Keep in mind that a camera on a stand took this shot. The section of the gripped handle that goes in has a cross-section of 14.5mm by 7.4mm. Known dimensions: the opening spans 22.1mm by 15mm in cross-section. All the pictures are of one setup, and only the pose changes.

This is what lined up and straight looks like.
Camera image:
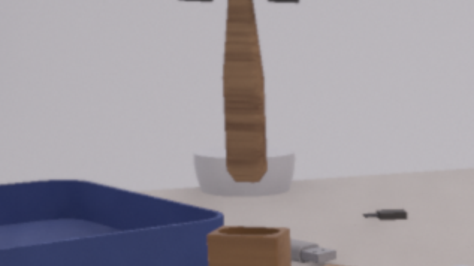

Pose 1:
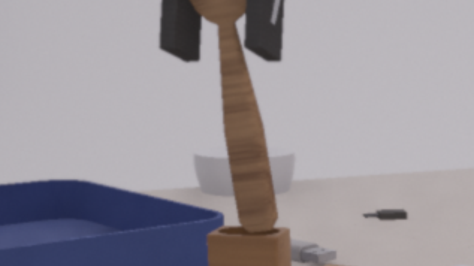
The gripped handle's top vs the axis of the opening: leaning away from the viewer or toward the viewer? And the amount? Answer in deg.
Away, 7°
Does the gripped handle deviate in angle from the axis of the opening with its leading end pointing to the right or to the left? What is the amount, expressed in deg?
Right, 7°
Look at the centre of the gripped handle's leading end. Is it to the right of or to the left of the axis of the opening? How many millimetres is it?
Right, 3.9 mm
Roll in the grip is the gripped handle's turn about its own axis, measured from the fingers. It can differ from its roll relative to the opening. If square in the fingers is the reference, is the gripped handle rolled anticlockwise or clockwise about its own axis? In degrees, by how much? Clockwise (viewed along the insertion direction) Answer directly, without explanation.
0°
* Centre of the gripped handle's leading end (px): [260, 230]
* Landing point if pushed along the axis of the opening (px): [260, 233]
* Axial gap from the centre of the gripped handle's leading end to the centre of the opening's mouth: 0.9 mm

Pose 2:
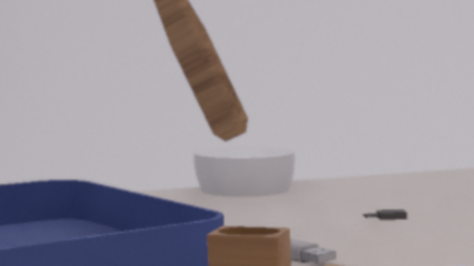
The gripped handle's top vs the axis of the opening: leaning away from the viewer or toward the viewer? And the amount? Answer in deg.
Away, 9°
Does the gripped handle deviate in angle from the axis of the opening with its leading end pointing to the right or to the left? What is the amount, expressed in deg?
Right, 23°
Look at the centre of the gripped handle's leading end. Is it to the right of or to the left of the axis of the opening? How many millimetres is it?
Left, 3.3 mm
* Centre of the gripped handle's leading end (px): [235, 137]
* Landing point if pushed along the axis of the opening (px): [239, 236]
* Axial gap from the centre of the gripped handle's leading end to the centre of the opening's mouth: 34.3 mm

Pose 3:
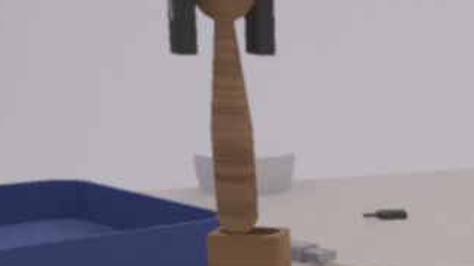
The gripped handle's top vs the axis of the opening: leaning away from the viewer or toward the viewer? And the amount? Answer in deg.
Toward, 9°
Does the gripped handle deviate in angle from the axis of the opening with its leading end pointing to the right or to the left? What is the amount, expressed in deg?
Right, 2°
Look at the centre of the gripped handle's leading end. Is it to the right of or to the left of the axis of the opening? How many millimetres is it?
Left, 3.6 mm
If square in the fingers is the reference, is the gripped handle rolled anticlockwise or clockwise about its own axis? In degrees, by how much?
Clockwise, 31°
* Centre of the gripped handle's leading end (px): [238, 229]
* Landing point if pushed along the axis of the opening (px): [239, 234]
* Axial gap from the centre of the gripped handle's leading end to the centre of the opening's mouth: 1.6 mm

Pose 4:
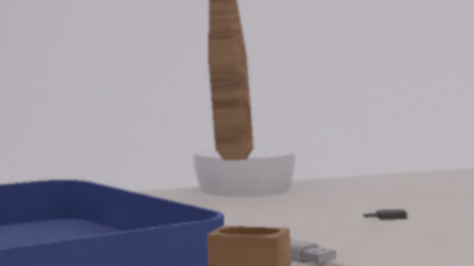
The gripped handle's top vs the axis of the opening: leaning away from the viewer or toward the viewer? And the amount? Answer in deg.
Away, 7°
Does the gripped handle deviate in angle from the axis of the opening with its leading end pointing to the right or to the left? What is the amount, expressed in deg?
Right, 2°
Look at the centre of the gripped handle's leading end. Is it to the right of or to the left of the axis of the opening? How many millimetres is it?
Left, 3.8 mm
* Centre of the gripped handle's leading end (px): [235, 160]
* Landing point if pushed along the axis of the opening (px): [238, 229]
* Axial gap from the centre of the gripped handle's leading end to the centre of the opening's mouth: 24.8 mm
